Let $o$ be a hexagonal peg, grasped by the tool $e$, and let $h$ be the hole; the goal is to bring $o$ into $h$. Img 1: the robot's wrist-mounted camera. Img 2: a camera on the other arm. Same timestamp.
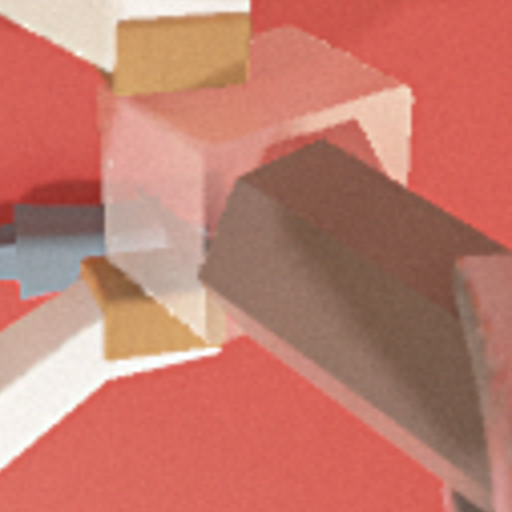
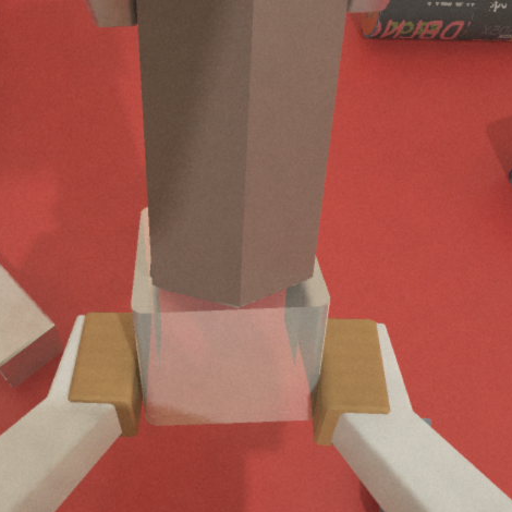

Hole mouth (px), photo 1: (310, 215)
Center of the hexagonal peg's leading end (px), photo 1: (276, 232)
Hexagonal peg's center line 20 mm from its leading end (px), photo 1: (386, 305)
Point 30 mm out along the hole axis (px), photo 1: (470, 323)
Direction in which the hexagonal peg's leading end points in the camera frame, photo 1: [-0.58, -0.50, 0.64]
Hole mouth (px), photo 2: (224, 249)
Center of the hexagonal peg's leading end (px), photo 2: (227, 265)
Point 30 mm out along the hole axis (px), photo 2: (223, 54)
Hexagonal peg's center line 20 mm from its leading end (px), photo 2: (230, 135)
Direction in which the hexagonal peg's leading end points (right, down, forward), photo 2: [0.01, 0.82, 0.57]
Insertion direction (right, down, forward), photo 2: [0.04, 0.78, 0.62]
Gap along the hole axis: 0.9 mm
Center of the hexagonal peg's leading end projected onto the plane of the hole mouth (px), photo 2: (227, 270)
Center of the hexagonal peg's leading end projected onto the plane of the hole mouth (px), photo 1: (271, 229)
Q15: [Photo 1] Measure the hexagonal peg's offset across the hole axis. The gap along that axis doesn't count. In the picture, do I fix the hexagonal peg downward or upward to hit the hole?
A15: Fix it upward in the picture.
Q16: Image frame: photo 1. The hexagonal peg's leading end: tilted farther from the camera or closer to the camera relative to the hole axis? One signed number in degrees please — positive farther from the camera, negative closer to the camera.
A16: -4
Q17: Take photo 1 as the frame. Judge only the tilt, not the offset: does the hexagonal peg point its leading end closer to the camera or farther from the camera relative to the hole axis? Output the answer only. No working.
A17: Closer
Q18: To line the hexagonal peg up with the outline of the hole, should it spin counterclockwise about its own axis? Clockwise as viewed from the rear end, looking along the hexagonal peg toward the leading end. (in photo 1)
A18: No
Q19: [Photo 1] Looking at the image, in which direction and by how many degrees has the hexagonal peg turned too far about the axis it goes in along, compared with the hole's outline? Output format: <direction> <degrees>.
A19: counterclockwise 4
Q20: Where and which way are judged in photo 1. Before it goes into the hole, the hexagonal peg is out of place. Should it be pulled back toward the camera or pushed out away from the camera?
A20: Pushed out
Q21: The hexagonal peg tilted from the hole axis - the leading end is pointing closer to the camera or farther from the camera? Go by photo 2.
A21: Closer
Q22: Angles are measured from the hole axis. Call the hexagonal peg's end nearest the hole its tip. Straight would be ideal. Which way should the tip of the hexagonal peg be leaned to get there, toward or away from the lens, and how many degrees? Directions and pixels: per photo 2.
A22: Away from the lens, 4°
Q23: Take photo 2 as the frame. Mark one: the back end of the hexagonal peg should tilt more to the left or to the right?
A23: left
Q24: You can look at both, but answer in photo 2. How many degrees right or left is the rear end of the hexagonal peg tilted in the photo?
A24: 2° right.
